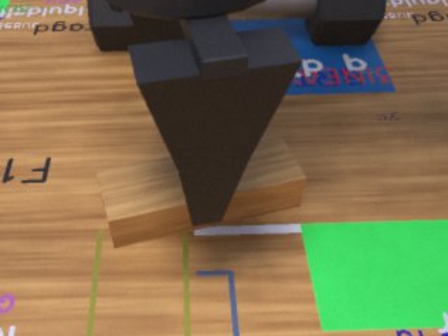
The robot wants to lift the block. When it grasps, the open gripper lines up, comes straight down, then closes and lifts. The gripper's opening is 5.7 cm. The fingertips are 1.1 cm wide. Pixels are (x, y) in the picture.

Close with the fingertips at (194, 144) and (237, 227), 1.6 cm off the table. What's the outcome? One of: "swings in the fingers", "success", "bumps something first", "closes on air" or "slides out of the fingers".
success
